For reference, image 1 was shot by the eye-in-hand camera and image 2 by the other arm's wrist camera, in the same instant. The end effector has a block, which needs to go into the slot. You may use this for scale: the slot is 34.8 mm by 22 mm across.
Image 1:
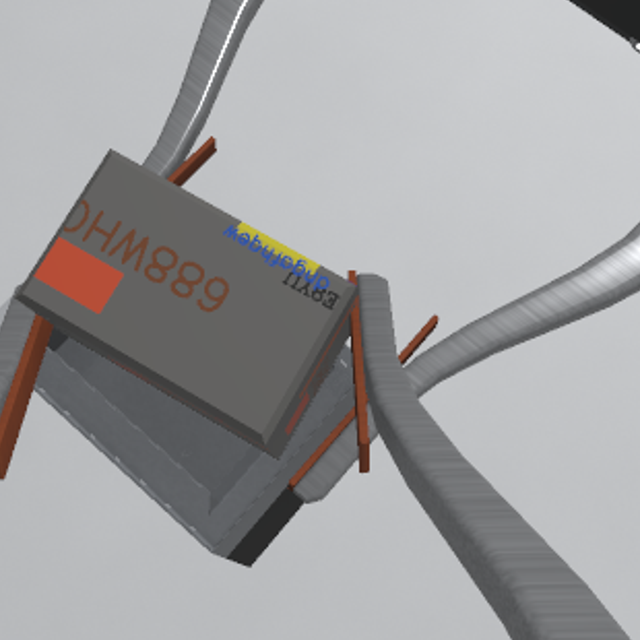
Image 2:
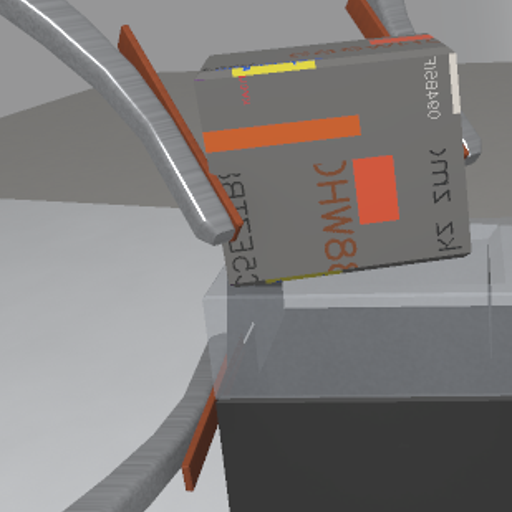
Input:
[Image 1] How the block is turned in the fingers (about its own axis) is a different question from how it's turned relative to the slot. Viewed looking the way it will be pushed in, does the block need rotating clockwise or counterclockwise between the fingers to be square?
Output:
counterclockwise
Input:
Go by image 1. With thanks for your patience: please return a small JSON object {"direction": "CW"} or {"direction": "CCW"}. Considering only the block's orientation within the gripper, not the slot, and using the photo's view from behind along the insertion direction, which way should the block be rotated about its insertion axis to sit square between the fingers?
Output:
{"direction": "CCW"}
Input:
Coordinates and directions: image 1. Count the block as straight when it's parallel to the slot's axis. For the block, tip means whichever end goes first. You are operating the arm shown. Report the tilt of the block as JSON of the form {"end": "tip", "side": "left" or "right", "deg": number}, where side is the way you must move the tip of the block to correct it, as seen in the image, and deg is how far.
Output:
{"end": "tip", "side": "right", "deg": 1.6}
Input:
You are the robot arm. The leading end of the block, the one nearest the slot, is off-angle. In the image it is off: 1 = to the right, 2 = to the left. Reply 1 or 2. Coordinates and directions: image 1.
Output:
2
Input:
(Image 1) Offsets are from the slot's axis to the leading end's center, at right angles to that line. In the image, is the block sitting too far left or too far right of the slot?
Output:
Right
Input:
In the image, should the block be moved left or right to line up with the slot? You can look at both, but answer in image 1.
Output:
Left
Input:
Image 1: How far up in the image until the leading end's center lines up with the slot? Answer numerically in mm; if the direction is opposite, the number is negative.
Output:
-1.7
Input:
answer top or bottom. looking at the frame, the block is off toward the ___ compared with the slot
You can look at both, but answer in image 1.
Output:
top
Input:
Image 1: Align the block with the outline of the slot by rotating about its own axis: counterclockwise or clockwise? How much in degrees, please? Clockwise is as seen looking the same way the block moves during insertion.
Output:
clockwise, 10.6°
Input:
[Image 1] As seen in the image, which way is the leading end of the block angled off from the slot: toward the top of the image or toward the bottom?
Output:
top
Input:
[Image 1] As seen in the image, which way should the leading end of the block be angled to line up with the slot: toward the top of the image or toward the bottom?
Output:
bottom
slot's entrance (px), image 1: (168, 349)
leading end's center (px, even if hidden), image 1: (211, 332)
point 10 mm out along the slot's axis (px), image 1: (155, 332)
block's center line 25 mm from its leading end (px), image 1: (188, 297)
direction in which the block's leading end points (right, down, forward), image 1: [0.04, 0.26, 0.97]
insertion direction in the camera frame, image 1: [0.07, 0.32, 0.95]
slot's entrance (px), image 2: (376, 252)
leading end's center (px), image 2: (348, 251)
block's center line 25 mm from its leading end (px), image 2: (326, 81)
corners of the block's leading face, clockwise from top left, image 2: (241, 245), (443, 219), (465, 257), (236, 287)
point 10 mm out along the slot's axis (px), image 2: (373, 190)
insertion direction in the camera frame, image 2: [0.02, 0.93, 0.38]
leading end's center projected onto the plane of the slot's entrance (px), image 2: (349, 265)
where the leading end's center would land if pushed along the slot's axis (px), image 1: (214, 336)
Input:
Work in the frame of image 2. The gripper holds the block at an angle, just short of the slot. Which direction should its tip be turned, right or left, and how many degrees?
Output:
Left, 3.3 degrees
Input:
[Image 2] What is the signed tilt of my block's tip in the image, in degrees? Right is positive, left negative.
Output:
3.3°
